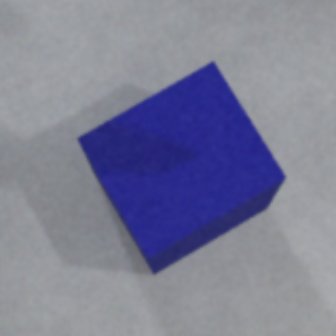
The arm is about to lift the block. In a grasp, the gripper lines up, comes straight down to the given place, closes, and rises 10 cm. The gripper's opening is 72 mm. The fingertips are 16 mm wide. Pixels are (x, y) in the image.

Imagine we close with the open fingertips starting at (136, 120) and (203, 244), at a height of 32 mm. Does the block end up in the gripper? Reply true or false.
true
